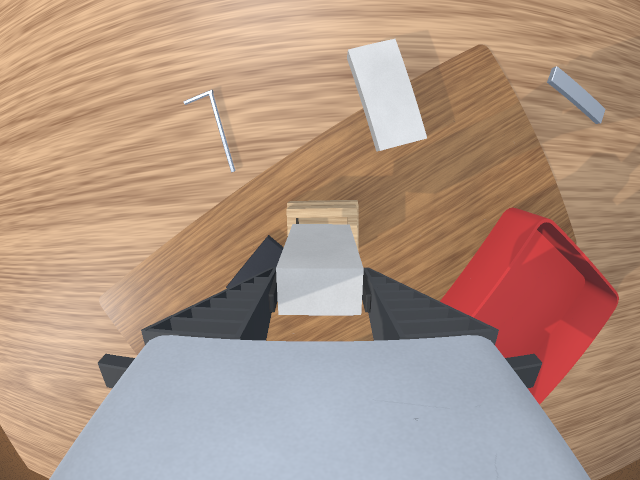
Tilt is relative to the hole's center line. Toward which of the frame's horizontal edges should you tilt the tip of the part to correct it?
Toward the bottom edge
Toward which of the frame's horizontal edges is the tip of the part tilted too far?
Toward the top edge
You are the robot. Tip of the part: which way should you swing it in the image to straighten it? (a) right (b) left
a
